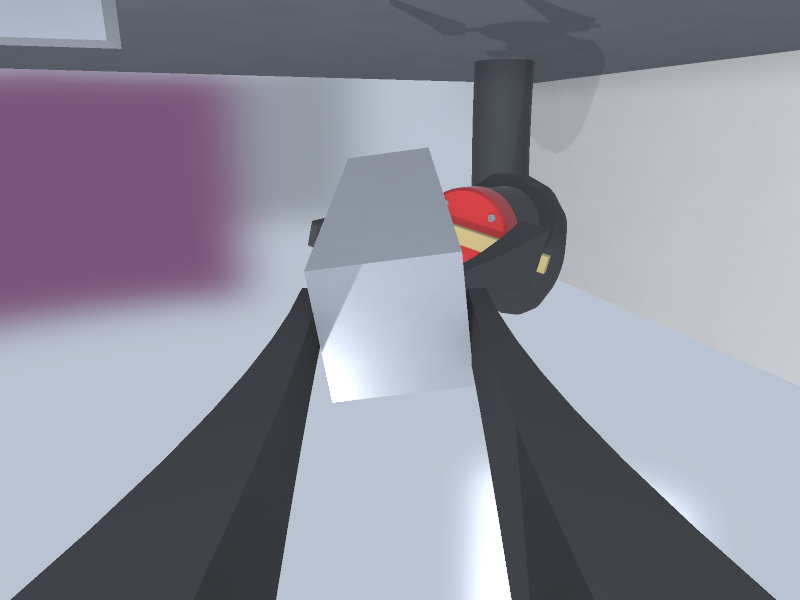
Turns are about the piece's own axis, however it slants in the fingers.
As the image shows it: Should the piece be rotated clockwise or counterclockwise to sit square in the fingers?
clockwise
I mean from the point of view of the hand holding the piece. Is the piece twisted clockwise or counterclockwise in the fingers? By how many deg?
counterclockwise, 8 degrees
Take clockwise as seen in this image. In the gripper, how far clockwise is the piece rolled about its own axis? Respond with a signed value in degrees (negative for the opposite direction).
-8
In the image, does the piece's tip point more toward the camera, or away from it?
away
